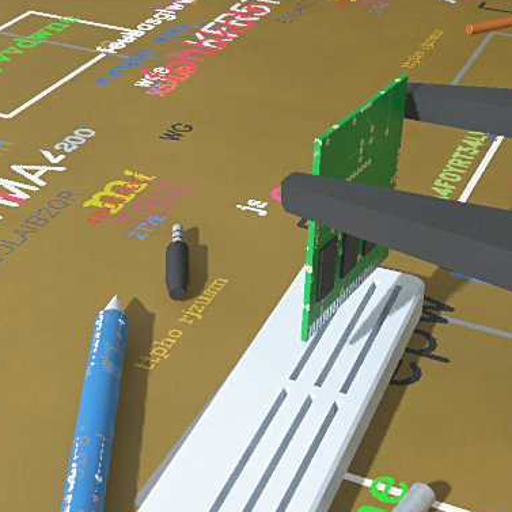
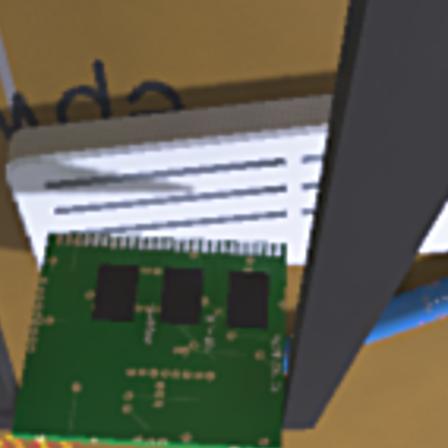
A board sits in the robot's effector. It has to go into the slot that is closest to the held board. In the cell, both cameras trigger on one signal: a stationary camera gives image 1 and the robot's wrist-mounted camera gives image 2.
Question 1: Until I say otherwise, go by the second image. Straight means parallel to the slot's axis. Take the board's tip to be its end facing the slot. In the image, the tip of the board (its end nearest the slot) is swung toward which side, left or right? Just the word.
right

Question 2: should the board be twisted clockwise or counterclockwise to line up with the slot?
counterclockwise

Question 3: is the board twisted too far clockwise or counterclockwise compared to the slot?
clockwise

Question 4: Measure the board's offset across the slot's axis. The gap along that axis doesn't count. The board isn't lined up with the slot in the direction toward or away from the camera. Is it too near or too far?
Too far
